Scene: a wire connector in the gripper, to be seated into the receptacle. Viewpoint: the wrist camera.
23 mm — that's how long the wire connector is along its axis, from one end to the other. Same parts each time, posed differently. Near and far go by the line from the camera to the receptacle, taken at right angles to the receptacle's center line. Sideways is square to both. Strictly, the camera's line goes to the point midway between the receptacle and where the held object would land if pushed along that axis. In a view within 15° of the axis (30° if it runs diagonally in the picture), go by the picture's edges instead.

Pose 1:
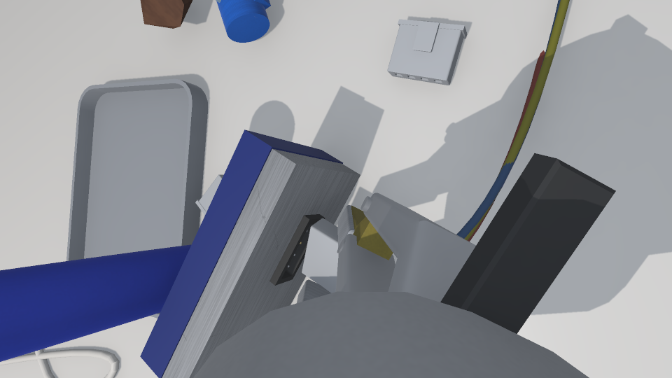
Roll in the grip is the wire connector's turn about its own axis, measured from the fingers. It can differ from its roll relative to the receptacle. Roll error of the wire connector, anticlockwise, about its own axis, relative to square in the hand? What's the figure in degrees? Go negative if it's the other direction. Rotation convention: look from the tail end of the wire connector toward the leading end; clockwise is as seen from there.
26
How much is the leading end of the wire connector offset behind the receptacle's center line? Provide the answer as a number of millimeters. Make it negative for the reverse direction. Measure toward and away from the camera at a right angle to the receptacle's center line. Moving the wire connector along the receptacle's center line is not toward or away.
0.9
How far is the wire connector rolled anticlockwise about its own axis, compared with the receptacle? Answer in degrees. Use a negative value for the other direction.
26
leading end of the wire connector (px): (311, 245)
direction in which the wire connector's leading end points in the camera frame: [-0.81, -0.45, 0.39]
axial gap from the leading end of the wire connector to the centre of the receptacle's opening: 2.3 mm

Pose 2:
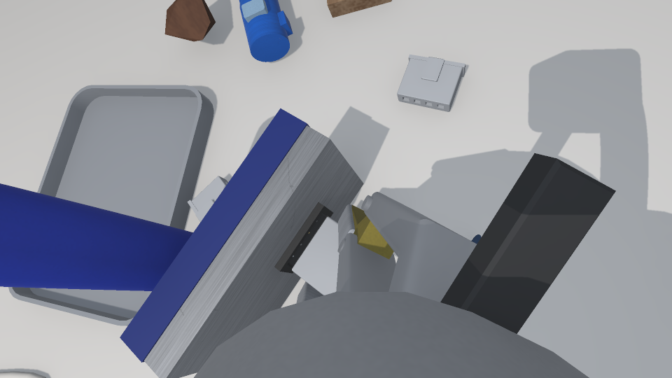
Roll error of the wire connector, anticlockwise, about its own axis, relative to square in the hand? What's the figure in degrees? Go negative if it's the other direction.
-16
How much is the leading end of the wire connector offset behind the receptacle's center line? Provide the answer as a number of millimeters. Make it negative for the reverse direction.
-0.2
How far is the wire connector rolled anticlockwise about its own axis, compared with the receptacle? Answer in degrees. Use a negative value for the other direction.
0
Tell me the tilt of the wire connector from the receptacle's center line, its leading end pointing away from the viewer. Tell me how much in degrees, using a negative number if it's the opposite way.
0
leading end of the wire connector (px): (312, 244)
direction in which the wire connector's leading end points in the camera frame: [-0.78, -0.50, 0.38]
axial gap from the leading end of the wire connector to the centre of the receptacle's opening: 2.7 mm

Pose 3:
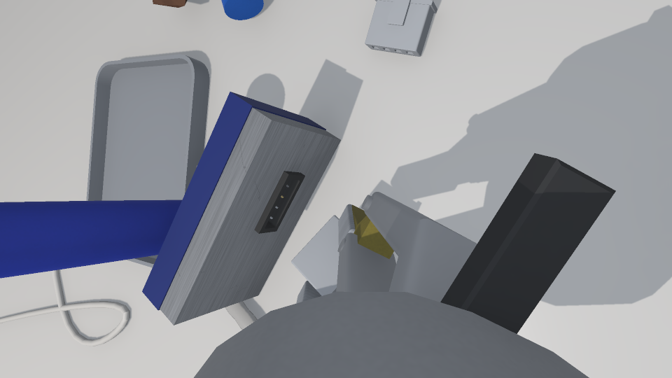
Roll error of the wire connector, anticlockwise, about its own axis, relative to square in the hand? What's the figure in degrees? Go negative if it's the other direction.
-20
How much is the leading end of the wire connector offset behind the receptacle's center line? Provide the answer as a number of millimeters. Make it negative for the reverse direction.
-7.0
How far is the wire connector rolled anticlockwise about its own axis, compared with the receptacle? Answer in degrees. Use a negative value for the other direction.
-22
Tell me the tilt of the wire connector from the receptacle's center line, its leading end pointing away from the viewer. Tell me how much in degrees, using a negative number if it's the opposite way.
4
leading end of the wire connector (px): (315, 240)
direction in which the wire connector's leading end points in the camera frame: [-0.66, -0.57, 0.48]
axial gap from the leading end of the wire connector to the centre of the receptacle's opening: 27.7 mm

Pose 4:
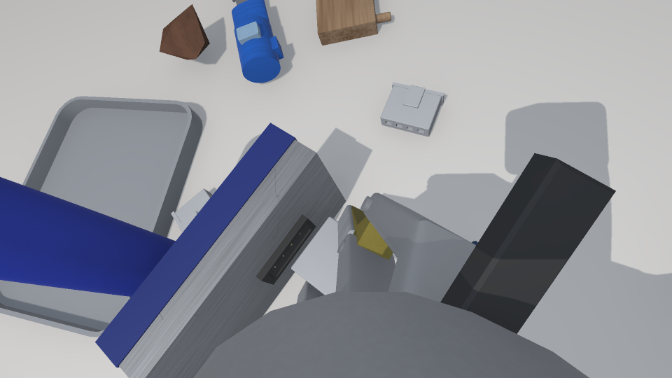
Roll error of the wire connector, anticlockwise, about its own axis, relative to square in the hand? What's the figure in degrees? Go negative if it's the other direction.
-24
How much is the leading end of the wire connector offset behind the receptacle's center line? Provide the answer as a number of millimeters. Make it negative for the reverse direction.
-4.2
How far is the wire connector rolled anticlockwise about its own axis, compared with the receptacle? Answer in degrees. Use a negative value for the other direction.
-2
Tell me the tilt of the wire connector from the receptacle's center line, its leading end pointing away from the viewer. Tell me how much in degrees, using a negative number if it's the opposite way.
0
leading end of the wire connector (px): (312, 243)
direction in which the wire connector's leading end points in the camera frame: [-0.78, -0.50, 0.38]
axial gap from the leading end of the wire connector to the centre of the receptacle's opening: 7.7 mm

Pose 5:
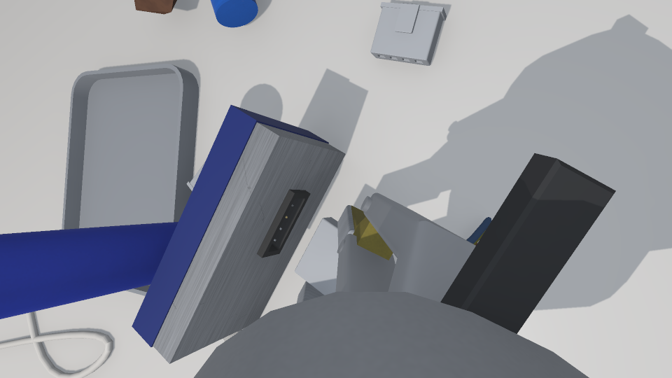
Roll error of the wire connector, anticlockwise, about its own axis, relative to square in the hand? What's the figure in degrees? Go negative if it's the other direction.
0
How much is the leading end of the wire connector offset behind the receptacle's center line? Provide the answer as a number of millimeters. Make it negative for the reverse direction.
0.0
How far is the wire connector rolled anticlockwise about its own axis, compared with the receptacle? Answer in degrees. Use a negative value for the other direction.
0
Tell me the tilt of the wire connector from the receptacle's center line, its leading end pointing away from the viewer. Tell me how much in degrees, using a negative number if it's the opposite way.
0
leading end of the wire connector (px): (312, 244)
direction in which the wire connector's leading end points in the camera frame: [-0.78, -0.50, 0.38]
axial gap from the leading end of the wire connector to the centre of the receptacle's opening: 15.1 mm
